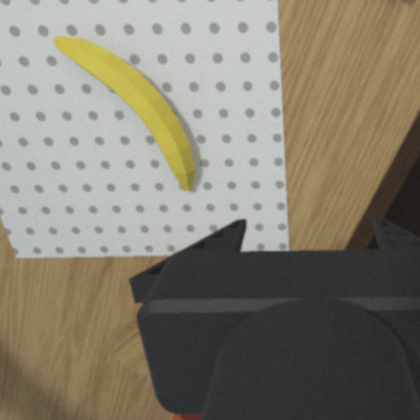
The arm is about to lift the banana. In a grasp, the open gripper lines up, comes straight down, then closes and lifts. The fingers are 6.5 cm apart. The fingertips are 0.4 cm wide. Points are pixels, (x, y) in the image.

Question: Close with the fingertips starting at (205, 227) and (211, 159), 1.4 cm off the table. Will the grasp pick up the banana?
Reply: No.
